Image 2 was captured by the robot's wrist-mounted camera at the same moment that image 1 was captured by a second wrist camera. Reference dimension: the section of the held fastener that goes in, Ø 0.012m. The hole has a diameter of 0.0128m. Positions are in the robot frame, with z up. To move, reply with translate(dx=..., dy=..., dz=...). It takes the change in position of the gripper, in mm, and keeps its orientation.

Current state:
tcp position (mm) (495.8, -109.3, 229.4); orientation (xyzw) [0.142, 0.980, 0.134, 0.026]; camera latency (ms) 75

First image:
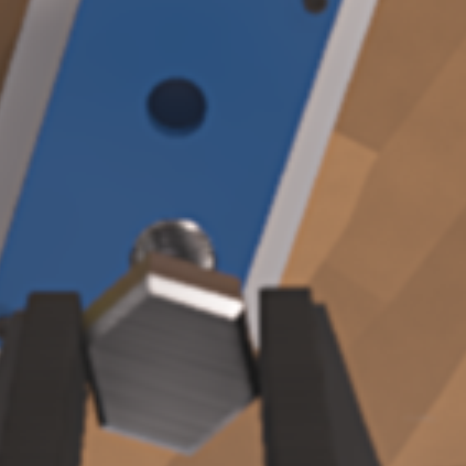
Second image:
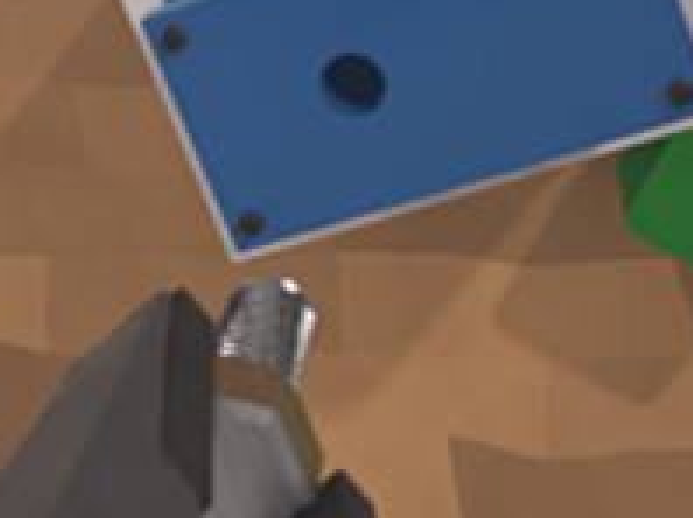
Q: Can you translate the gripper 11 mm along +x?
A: translate(dx=11.0, dy=0.0, dz=0.0)
